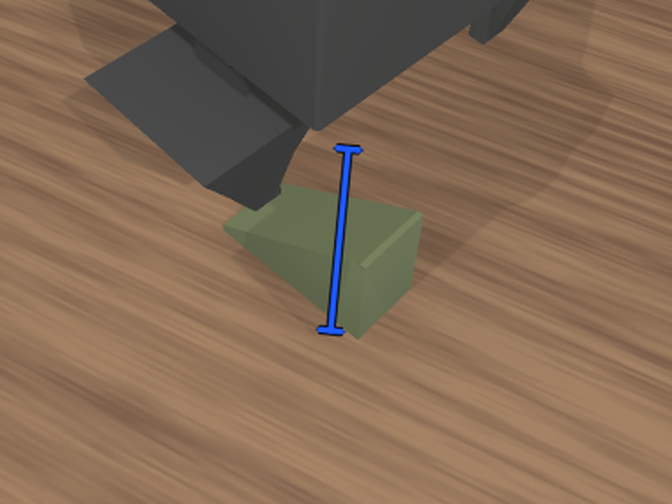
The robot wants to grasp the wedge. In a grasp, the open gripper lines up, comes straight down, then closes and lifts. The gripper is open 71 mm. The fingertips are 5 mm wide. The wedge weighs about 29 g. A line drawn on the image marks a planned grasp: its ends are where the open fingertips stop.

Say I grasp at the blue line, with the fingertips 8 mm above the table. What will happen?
It's held firmly, and lifts cleanly.
